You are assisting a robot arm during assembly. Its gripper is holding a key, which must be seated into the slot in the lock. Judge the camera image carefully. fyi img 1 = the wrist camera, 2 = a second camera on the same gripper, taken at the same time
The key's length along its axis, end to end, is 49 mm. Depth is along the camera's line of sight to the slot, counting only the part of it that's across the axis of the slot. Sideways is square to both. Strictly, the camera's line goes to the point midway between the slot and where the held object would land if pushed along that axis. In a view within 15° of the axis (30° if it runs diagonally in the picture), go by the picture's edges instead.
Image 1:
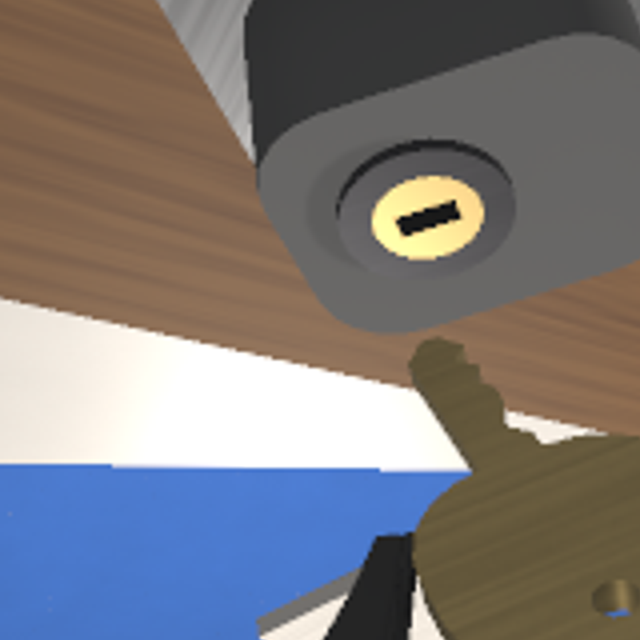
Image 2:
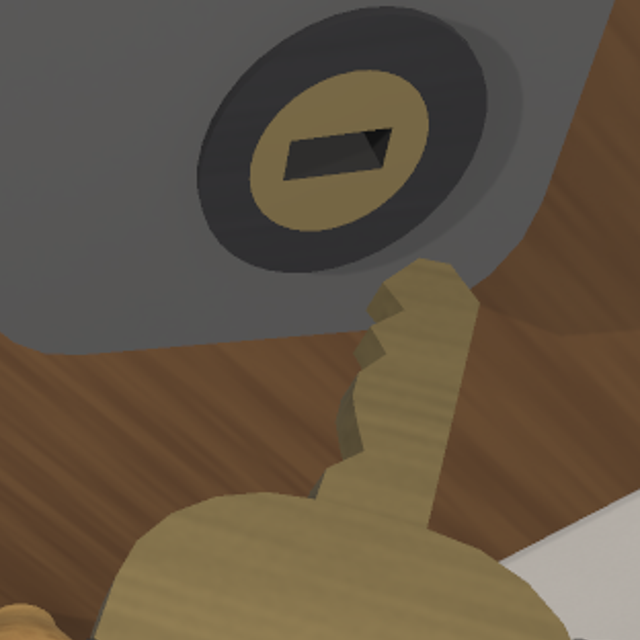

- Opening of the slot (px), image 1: (428, 218)
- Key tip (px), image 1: (430, 349)
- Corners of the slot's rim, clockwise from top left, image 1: (393, 218), (454, 199), (462, 218), (402, 237)
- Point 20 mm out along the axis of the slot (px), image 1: (455, 352)
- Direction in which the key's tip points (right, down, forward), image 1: [-0.42, -0.51, 0.75]
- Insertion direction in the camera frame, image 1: [-0.21, -0.78, 0.60]
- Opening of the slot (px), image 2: (336, 154)
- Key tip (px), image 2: (425, 275)
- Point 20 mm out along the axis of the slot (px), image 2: (391, 273)
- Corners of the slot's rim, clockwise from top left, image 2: (290, 140), (392, 127), (382, 168), (282, 180)
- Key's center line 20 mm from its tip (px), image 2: (367, 495)
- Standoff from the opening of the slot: 19.2 mm
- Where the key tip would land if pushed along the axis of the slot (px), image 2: (367, 160)
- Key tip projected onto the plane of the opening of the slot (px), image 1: (406, 220)
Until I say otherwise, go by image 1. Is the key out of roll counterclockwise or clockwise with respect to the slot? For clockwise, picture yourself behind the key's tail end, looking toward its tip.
Clockwise
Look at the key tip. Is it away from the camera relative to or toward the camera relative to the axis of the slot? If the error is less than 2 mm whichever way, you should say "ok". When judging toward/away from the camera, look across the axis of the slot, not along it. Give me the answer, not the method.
ok
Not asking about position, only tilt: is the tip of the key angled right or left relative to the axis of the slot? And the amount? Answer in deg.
Left, 15°
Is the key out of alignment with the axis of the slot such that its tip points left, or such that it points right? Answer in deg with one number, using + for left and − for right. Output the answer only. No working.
15
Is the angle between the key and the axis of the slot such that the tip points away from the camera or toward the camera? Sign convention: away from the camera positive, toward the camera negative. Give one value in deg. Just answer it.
17
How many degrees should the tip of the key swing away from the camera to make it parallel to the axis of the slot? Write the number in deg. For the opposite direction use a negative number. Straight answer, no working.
-17
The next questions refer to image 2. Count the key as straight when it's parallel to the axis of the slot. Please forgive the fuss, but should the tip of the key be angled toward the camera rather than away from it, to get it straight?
No
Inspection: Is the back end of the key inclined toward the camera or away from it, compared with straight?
The back end is inclined 2° away from the camera.
